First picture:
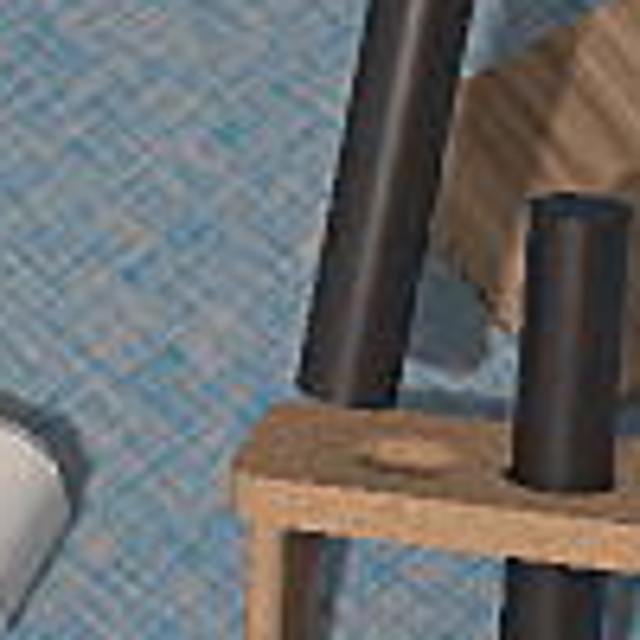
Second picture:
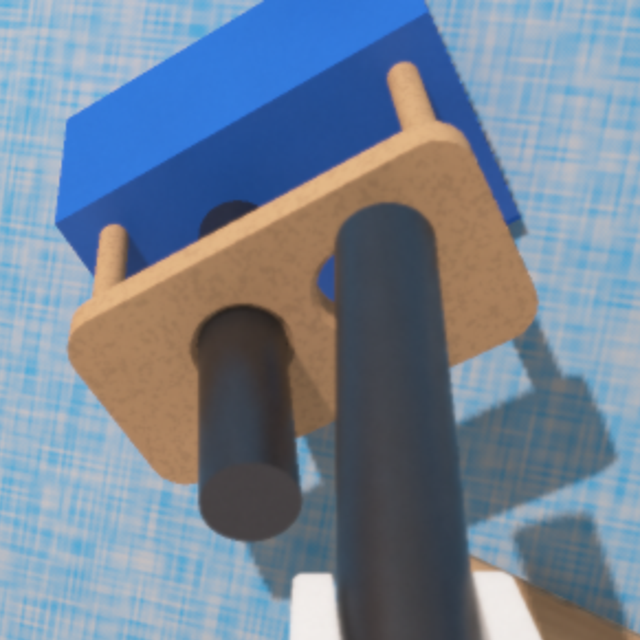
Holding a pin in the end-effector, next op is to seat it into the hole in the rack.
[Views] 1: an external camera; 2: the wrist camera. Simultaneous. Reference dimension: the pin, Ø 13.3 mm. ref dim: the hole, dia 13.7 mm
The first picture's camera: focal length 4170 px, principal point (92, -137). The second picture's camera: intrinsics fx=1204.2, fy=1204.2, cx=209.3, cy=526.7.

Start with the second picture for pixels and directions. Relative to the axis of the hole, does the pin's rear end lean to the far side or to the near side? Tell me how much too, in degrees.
4.9° to the far side
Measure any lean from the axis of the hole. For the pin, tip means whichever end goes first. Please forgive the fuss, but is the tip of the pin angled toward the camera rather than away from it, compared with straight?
Yes
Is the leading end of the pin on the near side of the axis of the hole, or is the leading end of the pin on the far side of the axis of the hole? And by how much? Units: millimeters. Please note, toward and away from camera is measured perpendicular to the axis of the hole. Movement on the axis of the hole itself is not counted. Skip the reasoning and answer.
11.8 mm to the near side
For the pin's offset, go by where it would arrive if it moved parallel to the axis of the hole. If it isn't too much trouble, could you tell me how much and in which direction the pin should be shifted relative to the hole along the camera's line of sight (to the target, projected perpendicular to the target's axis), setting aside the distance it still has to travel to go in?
11.8 mm away from the camera
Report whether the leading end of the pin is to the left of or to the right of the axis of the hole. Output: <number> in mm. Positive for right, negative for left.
+3.9
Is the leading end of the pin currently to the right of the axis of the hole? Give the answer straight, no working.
Yes
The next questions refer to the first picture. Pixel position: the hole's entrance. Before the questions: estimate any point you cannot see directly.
(407, 456)
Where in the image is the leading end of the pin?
(345, 394)
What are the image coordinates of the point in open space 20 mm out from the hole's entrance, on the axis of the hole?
(416, 308)
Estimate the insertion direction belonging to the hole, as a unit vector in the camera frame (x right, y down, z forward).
[-0.05, 0.98, 0.18]
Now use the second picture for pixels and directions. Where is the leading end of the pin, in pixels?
(385, 246)
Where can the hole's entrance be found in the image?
(364, 288)
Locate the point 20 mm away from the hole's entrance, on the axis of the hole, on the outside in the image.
(380, 366)
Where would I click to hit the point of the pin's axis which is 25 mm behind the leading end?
(391, 370)
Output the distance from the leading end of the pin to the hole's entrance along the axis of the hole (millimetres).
10.7
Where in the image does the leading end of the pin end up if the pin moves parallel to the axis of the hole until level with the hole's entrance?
(376, 208)
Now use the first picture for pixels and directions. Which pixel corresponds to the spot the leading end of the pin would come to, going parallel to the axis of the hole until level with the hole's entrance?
(340, 474)
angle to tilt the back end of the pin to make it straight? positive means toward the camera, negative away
+2.2°
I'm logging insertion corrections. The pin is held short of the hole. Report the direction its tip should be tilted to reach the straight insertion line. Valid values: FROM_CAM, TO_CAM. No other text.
FROM_CAM
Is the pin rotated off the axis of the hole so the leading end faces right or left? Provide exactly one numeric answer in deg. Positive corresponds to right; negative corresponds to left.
-7.3
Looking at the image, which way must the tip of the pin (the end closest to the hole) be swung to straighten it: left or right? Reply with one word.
right
